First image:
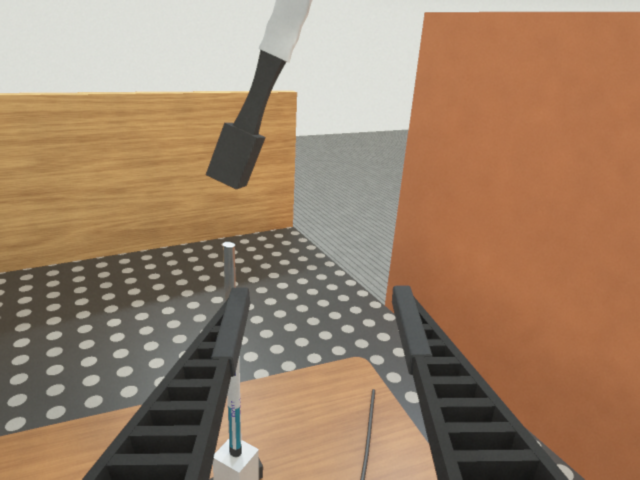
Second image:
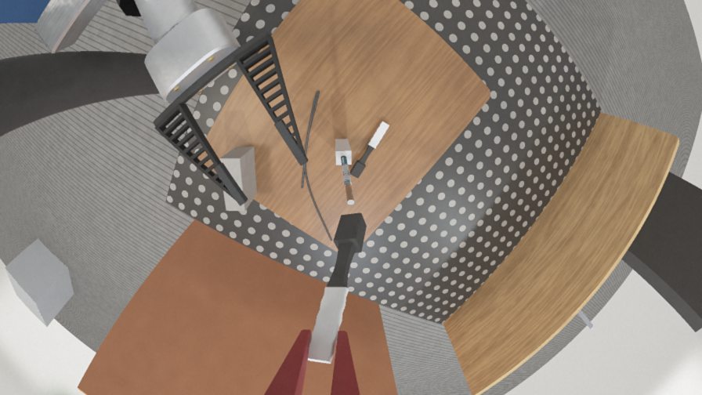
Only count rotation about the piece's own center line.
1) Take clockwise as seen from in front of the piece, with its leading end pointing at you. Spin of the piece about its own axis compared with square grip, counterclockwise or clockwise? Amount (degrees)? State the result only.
clockwise, 16 deg

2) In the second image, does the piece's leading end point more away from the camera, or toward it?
away

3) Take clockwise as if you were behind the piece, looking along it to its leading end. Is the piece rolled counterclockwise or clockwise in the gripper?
counterclockwise

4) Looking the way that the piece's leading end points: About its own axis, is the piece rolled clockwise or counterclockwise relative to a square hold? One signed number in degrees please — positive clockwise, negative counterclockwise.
-16
